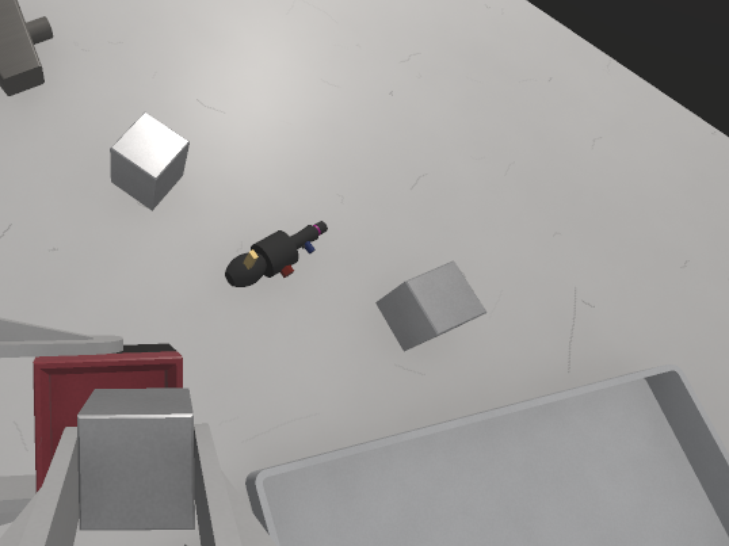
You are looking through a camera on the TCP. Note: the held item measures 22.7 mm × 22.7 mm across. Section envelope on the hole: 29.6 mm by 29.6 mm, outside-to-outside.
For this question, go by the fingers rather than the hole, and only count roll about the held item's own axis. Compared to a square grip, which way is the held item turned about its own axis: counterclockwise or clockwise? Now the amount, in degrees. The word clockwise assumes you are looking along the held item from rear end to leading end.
Clockwise, 0.2°
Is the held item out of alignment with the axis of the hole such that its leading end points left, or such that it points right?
Right
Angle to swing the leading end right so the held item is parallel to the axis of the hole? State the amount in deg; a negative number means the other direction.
-8.1
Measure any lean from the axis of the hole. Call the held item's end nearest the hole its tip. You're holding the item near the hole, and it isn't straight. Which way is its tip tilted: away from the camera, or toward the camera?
away
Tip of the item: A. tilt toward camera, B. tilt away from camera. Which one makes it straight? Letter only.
A
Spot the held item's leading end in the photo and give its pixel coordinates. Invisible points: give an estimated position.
[142, 434]
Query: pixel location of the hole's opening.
[110, 433]
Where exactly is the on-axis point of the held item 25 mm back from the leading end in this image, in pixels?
[136, 470]
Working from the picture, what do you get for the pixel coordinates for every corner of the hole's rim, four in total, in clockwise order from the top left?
[48, 376], [168, 371], [170, 487], [51, 495]
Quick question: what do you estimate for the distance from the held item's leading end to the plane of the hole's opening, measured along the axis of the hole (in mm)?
4 mm
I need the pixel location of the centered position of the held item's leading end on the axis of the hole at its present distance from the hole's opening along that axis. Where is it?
[111, 438]
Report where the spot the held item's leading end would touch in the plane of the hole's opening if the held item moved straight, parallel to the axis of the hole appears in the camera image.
[140, 429]
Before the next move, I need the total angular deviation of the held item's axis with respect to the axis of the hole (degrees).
8.7°
